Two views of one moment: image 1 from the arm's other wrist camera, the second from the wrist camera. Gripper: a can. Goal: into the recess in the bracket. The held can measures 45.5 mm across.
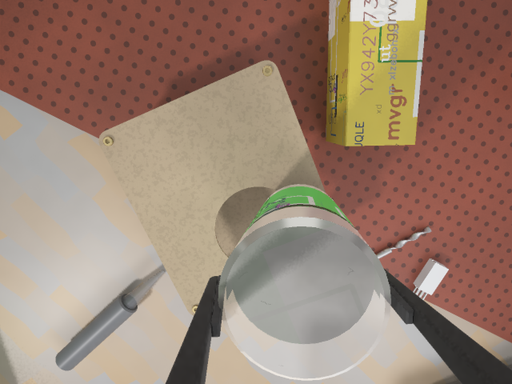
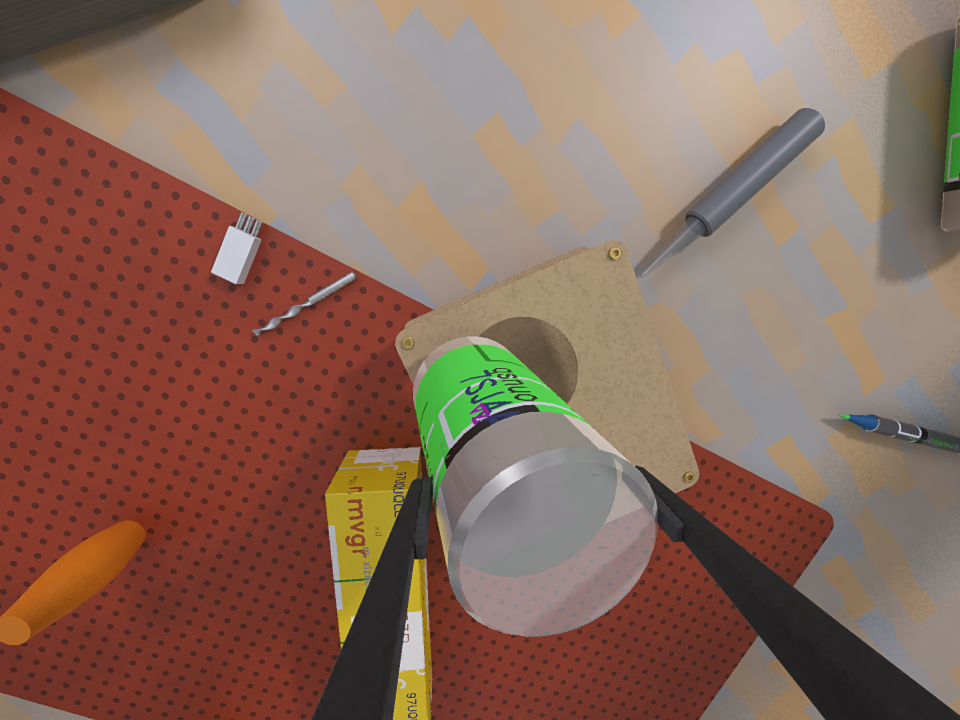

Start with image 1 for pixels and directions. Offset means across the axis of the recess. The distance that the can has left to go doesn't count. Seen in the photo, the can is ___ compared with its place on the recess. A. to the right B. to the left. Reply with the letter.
A
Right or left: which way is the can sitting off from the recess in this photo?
right
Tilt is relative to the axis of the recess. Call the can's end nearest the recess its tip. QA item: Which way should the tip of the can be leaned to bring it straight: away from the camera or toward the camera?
The tip should be leaned 7° toward the camera.
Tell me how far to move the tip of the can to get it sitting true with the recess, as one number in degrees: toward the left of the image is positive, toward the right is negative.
6°
